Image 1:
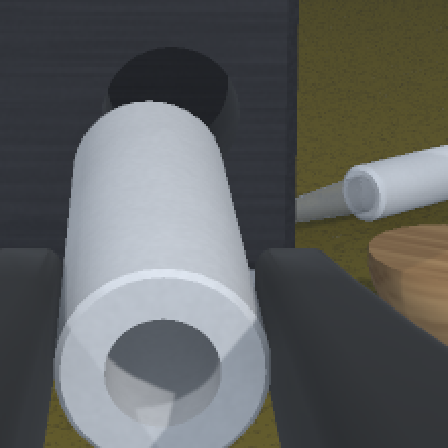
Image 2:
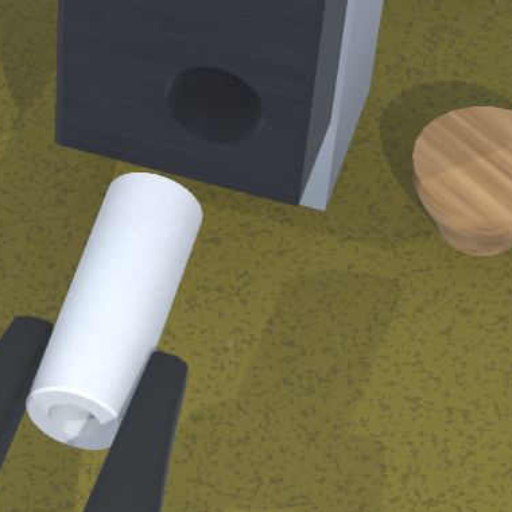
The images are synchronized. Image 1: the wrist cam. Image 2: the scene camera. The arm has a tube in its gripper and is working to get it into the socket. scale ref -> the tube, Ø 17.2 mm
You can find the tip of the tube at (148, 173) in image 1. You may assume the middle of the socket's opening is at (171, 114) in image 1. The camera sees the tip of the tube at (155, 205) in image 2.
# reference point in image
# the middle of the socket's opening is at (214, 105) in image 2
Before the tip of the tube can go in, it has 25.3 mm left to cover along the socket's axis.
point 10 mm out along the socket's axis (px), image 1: (173, 131)
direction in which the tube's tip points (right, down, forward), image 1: [-0.02, -0.21, 0.98]
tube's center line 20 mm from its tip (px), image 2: (121, 294)
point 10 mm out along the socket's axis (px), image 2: (198, 143)
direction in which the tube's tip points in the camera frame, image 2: [0.30, -0.78, 0.54]
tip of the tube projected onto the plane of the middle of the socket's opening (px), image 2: (197, 107)
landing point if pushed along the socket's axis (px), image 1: (147, 125)
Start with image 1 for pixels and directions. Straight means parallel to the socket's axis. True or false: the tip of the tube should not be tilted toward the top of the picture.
True
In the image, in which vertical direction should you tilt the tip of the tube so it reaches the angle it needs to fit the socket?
Down
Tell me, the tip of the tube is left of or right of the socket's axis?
left
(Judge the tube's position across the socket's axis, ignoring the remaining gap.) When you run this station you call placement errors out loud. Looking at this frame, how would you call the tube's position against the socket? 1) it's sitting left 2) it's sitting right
1
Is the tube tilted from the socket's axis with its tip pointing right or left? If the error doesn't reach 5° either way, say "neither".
neither
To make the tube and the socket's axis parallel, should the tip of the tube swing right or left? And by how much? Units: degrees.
1° right
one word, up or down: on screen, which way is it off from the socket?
down
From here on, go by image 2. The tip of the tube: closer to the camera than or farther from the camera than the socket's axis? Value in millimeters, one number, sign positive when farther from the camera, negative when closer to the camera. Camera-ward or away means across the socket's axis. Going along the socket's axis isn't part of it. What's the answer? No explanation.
2.1
